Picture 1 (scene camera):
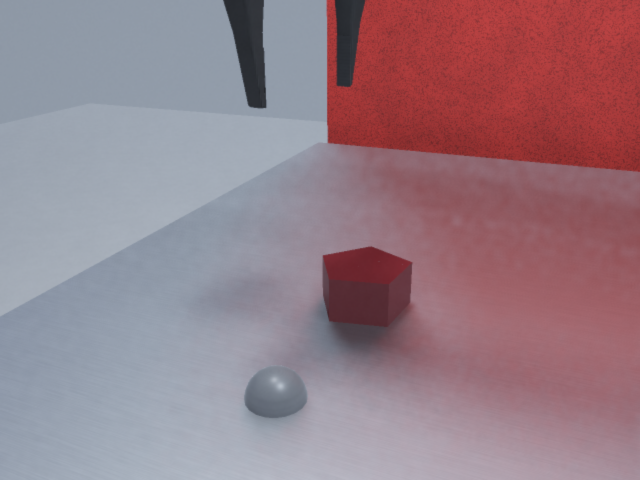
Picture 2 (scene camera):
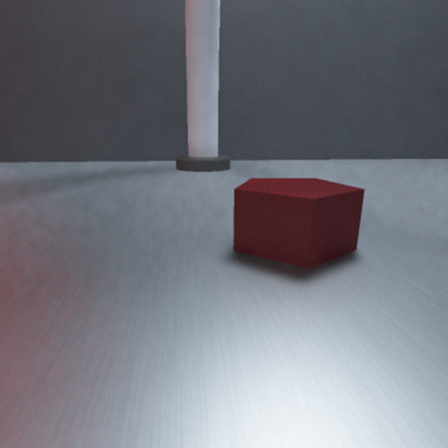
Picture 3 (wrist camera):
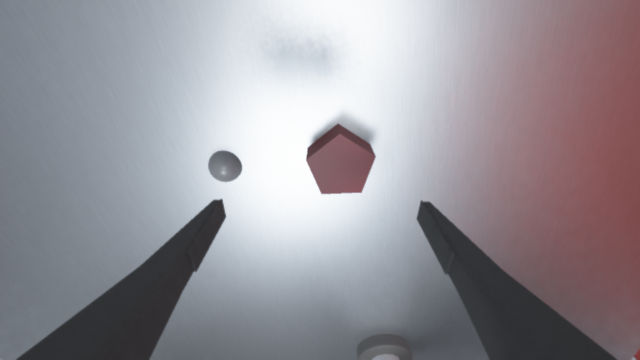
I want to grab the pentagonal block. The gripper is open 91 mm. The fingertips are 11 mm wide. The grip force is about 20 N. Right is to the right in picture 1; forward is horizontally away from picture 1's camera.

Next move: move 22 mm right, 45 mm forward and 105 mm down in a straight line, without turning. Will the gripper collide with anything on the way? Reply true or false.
false
